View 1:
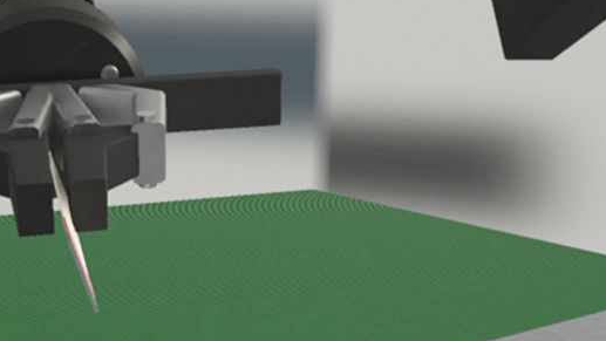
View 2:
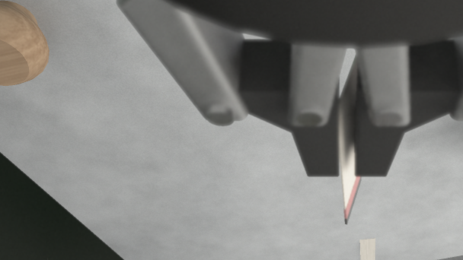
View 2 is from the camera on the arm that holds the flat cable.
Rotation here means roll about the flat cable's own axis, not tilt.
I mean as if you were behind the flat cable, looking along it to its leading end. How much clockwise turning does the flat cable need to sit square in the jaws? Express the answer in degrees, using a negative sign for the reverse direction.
-17
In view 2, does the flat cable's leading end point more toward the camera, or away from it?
away
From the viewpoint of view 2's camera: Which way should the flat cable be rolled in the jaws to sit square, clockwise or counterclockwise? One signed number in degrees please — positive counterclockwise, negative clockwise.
17
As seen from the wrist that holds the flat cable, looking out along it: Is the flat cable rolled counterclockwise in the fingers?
no
